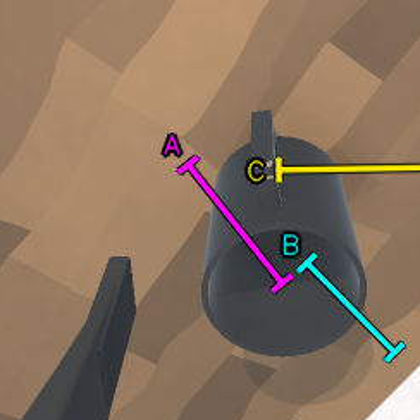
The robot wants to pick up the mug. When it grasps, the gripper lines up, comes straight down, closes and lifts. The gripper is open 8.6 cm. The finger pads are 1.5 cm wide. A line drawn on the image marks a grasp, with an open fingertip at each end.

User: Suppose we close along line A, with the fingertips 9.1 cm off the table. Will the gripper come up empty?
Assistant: No.
